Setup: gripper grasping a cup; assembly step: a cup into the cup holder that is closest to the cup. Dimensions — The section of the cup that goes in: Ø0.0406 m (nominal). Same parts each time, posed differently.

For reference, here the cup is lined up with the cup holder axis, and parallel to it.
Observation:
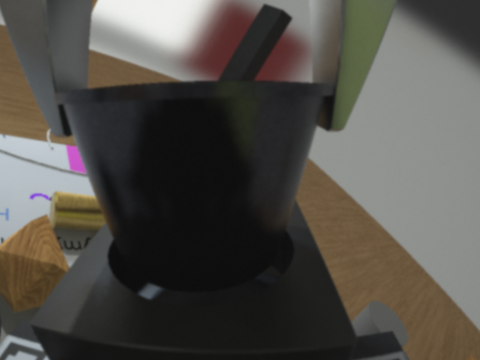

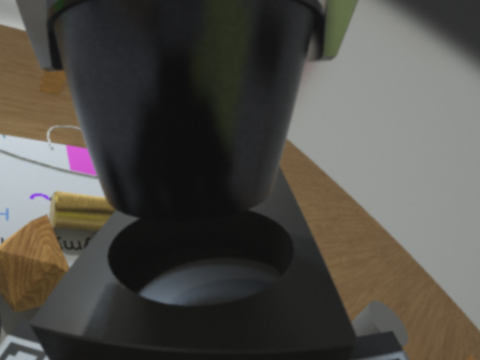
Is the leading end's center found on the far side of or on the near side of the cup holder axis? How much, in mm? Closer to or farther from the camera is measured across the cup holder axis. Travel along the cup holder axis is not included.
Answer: Far side, 1 mm

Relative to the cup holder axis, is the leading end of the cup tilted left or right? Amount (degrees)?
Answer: 0°

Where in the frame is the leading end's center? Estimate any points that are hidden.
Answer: [188, 183]
